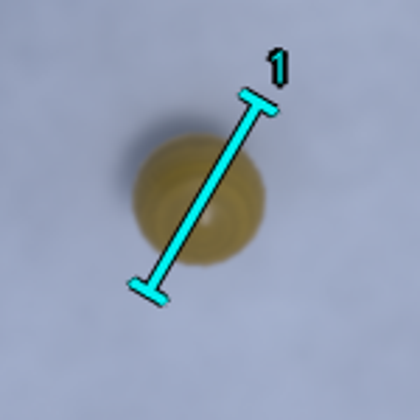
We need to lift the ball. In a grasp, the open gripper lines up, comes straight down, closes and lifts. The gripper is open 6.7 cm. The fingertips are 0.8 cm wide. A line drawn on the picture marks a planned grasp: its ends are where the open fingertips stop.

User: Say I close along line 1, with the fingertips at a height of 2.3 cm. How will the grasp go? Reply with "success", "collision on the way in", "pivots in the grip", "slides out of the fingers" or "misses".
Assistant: success
